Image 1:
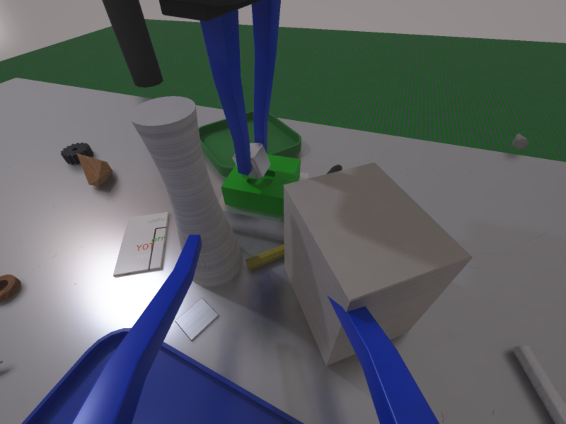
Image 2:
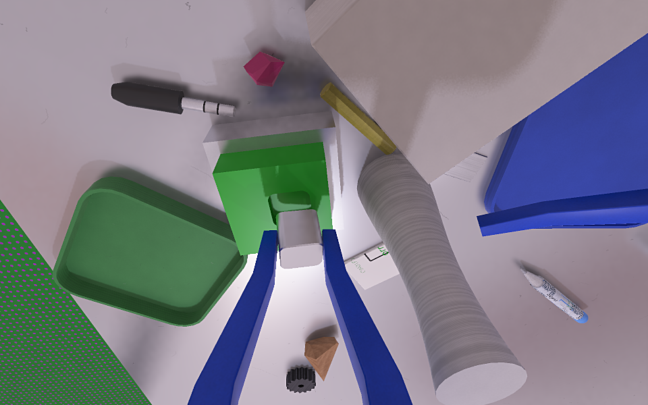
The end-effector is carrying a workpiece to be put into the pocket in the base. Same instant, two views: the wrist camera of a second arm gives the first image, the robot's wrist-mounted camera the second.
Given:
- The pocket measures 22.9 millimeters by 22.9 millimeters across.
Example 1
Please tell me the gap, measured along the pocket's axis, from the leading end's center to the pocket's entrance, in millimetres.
8.7 mm

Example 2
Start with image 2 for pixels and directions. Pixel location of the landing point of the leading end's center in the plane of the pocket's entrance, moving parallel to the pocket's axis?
(296, 212)

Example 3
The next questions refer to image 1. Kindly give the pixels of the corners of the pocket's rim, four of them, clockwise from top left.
(254, 167), (277, 171), (269, 187), (245, 182)

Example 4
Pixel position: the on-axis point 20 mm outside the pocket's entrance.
(259, 158)

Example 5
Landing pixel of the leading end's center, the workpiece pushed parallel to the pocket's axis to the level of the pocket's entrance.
(257, 178)

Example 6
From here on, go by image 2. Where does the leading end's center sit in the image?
(296, 222)

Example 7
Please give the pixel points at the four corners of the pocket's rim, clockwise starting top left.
(266, 194), (308, 189), (313, 222), (274, 227)

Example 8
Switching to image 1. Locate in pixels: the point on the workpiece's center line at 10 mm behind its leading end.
(252, 161)

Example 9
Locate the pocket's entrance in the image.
(261, 177)

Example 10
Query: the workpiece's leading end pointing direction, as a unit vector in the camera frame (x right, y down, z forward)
[0.31, 0.67, 0.68]

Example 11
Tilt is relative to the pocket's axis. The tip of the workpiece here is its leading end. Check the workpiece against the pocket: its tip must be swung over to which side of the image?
Left

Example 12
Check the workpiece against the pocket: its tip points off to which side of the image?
Right

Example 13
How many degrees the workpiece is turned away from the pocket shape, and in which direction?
7° clockwise

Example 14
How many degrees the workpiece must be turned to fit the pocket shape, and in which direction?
7° counterclockwise

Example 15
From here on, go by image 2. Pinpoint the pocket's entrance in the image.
(290, 209)

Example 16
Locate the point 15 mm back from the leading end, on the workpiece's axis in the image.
(300, 245)

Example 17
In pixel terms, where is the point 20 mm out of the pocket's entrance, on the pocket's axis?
(290, 232)

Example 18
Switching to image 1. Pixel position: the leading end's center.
(256, 170)
